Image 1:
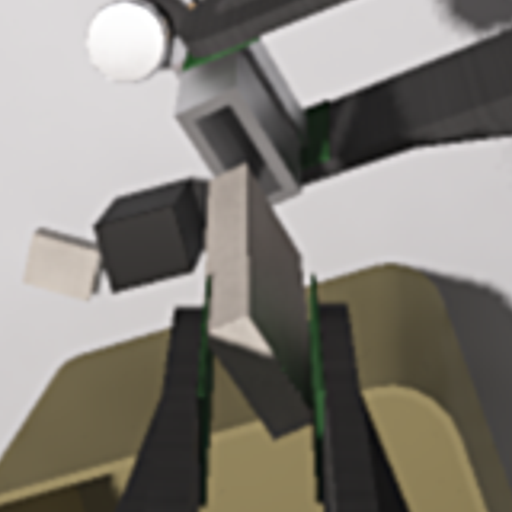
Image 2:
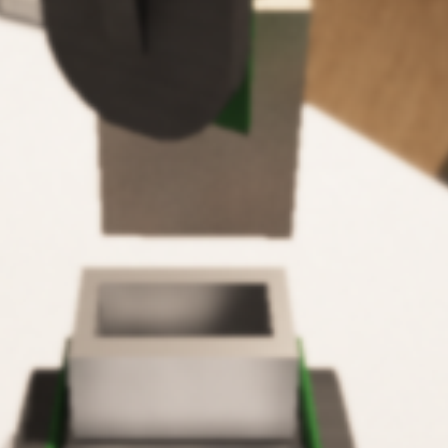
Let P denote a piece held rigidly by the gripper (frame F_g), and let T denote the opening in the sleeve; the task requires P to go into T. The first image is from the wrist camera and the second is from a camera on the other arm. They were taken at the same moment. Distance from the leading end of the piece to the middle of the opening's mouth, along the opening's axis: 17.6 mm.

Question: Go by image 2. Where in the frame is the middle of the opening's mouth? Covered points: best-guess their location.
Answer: x=183, y=308
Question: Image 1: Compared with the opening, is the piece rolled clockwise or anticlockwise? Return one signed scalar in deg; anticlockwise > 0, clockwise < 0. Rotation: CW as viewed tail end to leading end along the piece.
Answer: -0.7
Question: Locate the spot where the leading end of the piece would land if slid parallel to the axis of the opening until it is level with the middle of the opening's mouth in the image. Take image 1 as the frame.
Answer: x=256, y=140
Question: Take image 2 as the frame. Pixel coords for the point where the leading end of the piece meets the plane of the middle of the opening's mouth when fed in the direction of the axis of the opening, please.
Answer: x=195, y=341
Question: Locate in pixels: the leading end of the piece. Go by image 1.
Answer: x=256, y=217
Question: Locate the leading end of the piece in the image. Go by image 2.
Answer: x=196, y=215
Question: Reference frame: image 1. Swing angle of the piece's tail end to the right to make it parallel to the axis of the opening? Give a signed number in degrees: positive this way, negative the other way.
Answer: -1.4
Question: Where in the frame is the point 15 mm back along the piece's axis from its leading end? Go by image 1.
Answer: x=259, y=301
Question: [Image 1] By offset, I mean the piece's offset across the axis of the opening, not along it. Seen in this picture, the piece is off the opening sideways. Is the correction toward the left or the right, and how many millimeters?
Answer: Toward the left, 3.0 mm
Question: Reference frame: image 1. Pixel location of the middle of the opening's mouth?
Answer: x=239, y=155
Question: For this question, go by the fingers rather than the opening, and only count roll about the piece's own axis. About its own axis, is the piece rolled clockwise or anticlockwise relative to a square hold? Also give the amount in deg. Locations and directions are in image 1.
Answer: 26.5° anticlockwise
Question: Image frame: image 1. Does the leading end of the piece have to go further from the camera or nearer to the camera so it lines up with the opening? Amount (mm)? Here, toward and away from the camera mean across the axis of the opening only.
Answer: 3.2 mm further
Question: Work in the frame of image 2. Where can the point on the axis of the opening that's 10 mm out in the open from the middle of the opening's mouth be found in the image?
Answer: x=183, y=241
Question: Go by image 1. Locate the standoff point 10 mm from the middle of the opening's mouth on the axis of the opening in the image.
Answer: x=237, y=198
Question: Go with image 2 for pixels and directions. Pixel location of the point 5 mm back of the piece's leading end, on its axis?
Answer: x=197, y=176
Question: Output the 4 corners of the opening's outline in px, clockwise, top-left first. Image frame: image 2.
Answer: x=99, y=282, x=267, y=282, x=274, y=336, x=93, y=336
